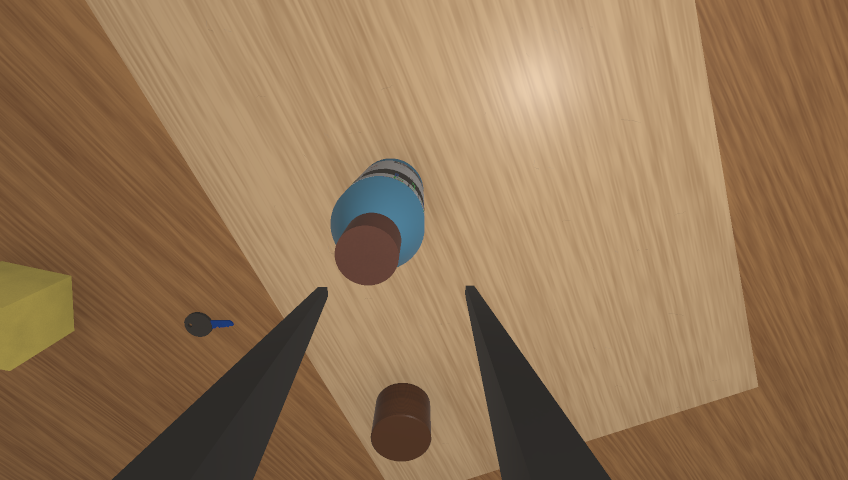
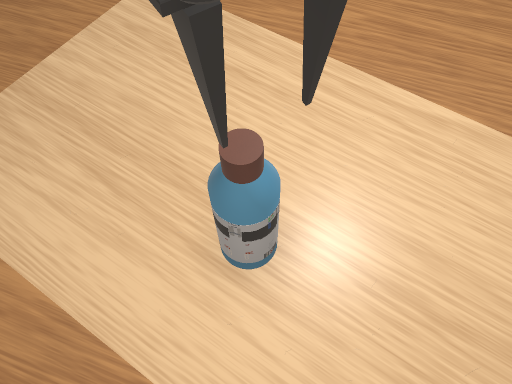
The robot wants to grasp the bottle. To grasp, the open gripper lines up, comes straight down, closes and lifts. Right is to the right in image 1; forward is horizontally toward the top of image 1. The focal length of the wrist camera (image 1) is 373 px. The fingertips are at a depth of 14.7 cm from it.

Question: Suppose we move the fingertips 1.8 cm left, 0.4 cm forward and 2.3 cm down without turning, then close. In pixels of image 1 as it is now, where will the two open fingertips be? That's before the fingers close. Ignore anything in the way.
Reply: (298, 259) and (419, 258)

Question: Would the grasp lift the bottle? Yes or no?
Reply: Yes

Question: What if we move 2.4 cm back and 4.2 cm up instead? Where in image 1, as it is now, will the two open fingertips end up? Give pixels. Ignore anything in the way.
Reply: (301, 421) and (477, 419)

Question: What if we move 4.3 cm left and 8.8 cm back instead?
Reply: (251, 460) and (366, 459)
